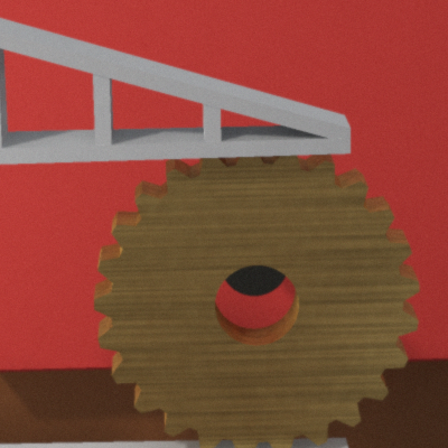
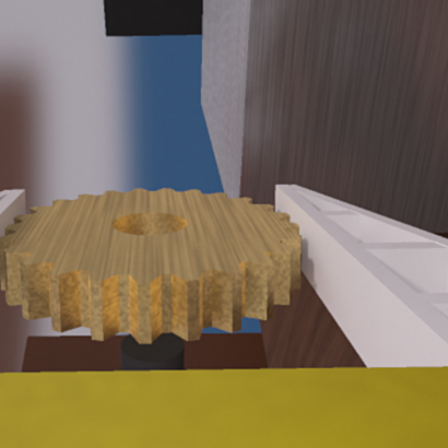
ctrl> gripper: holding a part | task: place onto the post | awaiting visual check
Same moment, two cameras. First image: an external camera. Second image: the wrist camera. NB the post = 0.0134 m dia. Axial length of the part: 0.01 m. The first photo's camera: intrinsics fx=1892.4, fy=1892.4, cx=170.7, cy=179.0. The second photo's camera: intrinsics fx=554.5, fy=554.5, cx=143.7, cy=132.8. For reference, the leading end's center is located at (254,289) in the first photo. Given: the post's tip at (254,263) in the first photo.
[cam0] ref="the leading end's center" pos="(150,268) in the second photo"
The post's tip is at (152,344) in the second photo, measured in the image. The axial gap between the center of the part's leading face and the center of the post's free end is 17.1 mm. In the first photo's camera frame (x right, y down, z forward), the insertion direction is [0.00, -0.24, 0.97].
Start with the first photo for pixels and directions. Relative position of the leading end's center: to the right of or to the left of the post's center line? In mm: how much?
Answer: Left, 0.8 mm
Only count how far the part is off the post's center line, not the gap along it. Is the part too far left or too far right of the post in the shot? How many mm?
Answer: Left, 0.8 mm
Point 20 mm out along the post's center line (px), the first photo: (259,294)
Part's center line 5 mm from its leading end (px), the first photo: (255,297)
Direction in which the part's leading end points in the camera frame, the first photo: [0.00, -0.24, 0.97]
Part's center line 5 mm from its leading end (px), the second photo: (149,245)
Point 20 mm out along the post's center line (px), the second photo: (150,253)
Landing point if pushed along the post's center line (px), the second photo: (151,346)
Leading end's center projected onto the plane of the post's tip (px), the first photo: (250,263)
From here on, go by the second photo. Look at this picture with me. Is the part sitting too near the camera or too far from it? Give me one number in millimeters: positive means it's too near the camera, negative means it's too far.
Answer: +0.9 mm
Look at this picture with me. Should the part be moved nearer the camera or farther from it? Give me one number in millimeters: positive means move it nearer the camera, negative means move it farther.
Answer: -0.9 mm
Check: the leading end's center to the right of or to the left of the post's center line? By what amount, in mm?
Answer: Left, 0.1 mm
